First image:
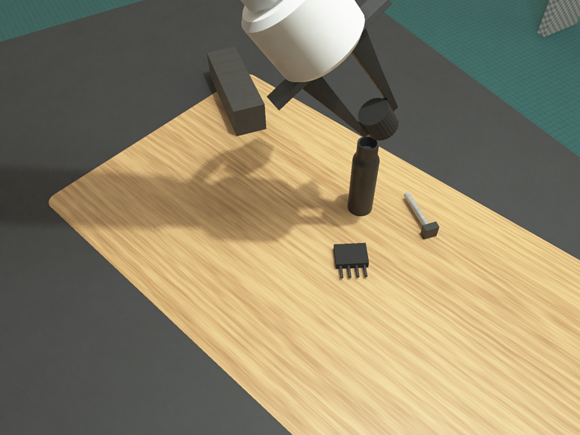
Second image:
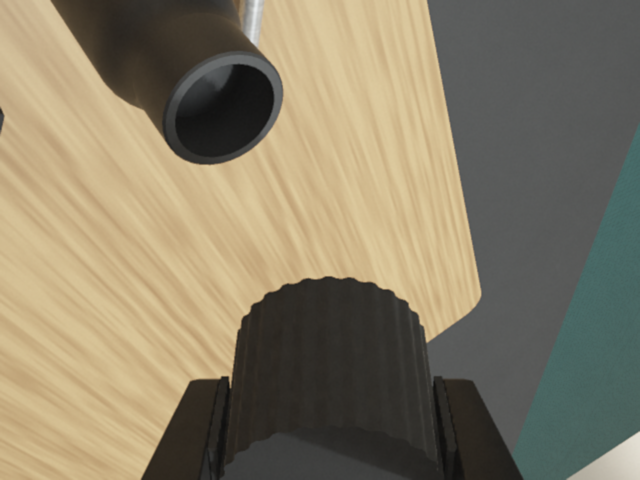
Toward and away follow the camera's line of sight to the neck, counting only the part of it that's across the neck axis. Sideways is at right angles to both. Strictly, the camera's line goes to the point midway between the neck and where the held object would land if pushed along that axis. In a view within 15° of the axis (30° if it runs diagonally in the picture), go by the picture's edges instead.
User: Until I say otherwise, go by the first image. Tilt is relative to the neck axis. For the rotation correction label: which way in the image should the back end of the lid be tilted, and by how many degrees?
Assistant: Right, 27.3°

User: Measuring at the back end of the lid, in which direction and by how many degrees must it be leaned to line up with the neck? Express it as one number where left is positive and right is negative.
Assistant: -27.3°

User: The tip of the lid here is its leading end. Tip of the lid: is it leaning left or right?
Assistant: Right.

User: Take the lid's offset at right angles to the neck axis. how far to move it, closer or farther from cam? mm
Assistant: farther, 15.6 mm

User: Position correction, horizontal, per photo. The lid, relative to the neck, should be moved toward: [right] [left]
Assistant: Left

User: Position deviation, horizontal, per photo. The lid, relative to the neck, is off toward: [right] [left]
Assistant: Right

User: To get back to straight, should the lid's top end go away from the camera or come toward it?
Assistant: Away

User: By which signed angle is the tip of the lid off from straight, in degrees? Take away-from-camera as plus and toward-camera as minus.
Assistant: +16.1°

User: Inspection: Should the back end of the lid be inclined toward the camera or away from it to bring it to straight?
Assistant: The back end should be inclined 16.1° away from the camera.
